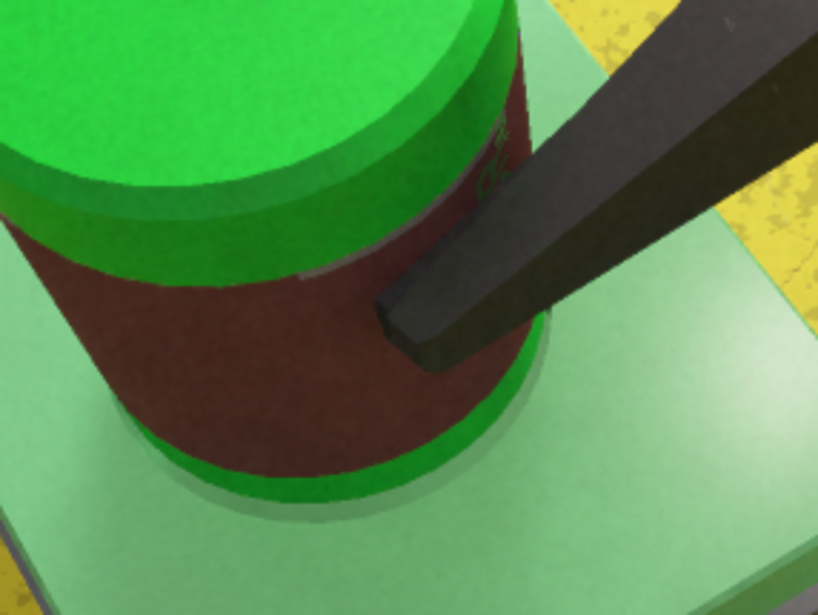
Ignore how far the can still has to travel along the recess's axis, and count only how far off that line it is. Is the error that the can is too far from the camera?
No
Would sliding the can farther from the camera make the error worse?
No
